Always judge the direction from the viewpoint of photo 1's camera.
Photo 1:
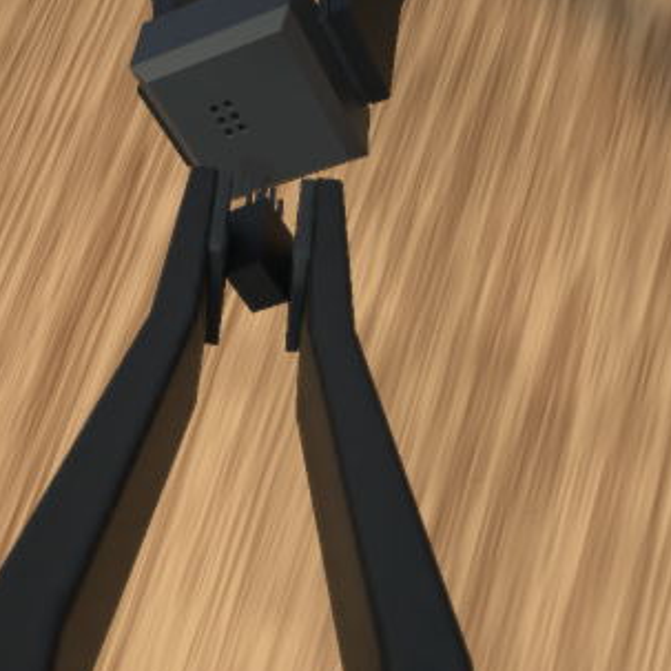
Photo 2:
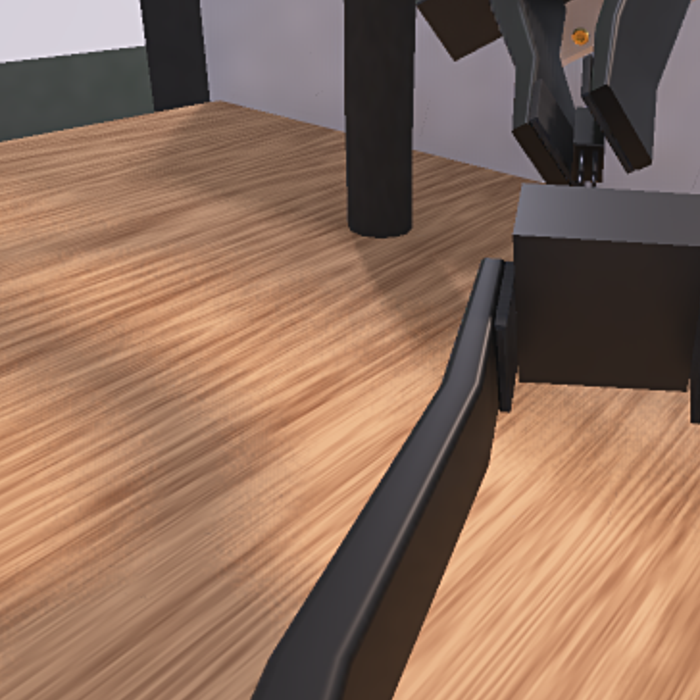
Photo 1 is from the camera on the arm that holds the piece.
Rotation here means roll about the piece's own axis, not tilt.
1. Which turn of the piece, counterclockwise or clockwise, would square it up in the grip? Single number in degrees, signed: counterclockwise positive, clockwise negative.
-32
